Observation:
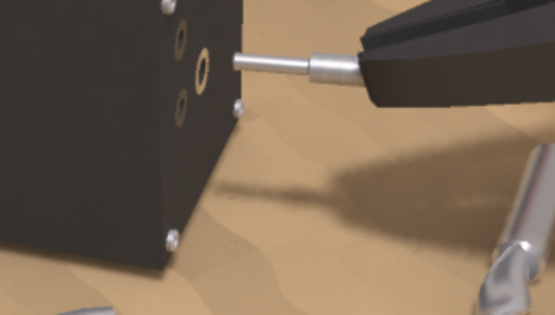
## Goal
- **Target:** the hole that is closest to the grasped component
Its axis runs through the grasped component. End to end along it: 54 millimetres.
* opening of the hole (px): (180, 40)
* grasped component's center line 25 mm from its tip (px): (341, 69)
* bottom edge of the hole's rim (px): (179, 50)
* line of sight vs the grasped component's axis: 82°
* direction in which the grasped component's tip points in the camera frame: [-0.98, -0.10, 0.19]
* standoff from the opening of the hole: 12.5 mm
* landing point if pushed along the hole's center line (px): (180, 53)
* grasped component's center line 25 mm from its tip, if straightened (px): (340, 75)
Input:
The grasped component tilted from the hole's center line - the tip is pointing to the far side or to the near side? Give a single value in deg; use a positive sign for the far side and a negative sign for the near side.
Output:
-5
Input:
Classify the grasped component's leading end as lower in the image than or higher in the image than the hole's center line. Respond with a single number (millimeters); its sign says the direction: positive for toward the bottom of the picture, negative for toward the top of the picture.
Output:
3.2
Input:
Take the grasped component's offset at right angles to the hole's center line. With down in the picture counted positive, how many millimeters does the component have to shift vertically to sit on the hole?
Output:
-3.2 mm
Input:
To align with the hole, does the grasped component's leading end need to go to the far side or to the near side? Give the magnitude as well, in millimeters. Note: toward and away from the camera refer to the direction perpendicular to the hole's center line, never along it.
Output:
near side, 2.0 mm
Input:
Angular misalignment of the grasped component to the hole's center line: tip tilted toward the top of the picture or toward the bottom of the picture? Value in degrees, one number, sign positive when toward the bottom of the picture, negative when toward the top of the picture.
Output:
3
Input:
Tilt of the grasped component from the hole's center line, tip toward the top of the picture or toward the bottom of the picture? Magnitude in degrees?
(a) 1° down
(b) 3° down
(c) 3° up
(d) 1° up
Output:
b
